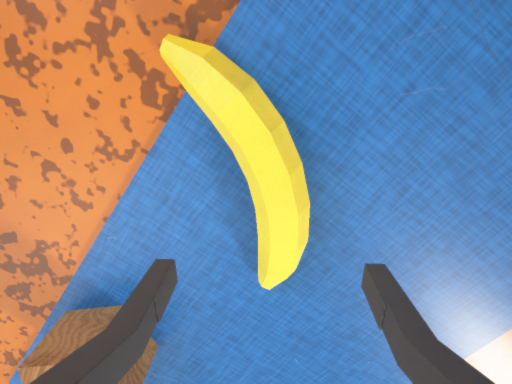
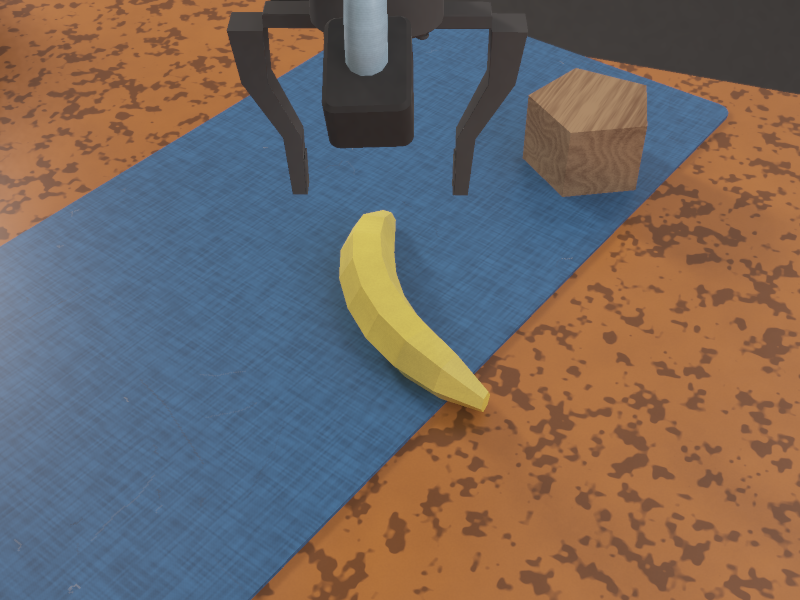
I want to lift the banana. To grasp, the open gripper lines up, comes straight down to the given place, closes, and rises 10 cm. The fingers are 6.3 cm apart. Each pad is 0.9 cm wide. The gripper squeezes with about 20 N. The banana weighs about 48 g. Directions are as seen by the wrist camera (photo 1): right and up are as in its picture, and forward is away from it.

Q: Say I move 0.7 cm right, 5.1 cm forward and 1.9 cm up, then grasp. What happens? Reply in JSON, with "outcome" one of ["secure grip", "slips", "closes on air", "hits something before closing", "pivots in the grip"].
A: {"outcome": "secure grip"}
